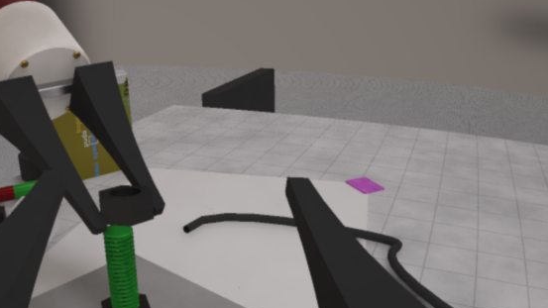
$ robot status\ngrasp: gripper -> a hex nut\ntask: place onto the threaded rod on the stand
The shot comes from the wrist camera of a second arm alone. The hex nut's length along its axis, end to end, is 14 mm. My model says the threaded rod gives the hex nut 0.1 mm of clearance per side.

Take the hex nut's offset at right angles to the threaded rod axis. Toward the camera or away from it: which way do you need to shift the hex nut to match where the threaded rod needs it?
Toward
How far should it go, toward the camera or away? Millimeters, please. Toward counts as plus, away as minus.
+1.9 mm
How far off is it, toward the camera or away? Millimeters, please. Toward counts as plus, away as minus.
-1.9 mm
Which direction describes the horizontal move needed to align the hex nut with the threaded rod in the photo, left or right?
Left
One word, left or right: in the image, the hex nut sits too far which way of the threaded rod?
right
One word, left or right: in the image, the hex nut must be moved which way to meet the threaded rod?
left
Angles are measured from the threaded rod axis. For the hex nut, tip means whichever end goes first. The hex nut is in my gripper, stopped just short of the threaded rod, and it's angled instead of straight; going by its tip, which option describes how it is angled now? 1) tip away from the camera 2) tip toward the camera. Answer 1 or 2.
2
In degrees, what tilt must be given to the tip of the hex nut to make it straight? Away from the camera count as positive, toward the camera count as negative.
+6°
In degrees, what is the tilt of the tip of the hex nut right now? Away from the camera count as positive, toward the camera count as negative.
-6°
